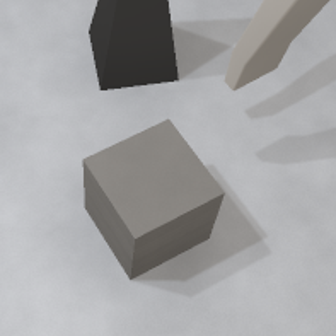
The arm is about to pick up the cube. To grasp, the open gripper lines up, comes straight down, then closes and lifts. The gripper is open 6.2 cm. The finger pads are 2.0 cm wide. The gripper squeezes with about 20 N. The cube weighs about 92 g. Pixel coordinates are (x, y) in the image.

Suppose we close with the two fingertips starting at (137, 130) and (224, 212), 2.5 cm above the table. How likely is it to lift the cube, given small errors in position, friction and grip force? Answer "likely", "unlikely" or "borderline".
borderline
